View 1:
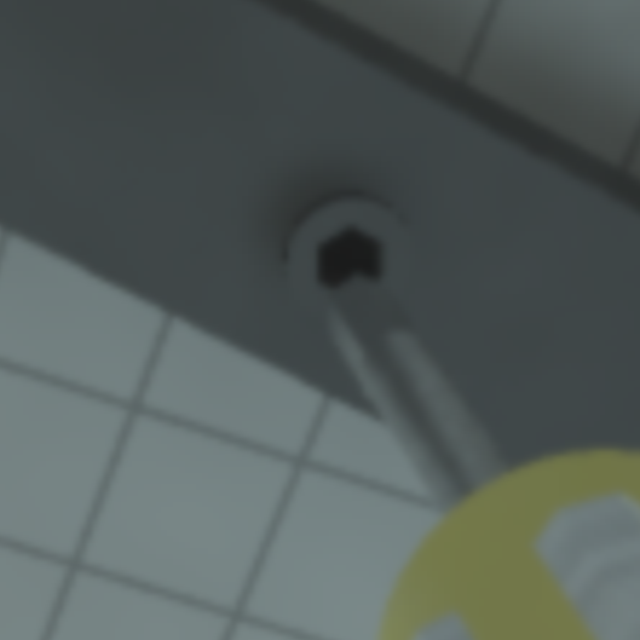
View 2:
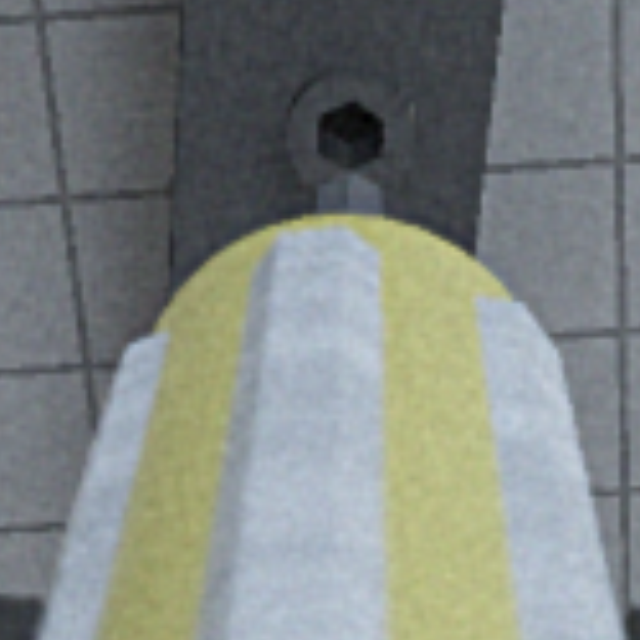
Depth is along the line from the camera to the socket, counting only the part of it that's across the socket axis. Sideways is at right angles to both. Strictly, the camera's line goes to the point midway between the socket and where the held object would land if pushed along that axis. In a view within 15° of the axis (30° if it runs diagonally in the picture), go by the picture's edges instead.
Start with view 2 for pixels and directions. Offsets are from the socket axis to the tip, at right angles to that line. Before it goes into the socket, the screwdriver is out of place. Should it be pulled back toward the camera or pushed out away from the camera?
Pulled back
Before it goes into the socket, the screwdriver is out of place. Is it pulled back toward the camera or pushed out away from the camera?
Pushed out
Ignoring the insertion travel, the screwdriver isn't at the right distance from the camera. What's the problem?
It's too far from the camera.
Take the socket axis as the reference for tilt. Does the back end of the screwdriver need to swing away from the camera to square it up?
Yes
